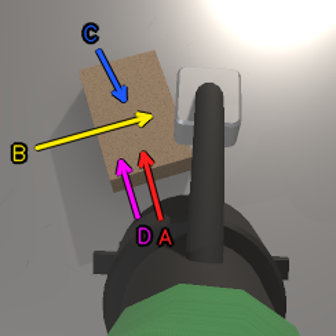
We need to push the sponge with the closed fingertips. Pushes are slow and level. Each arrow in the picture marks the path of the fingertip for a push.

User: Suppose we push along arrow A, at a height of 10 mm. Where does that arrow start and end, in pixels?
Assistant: From (160, 218) to (143, 153)

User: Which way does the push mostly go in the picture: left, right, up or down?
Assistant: up

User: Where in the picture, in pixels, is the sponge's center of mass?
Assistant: (134, 119)

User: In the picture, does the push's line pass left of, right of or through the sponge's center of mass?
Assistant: Through it

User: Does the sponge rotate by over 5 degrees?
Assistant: No
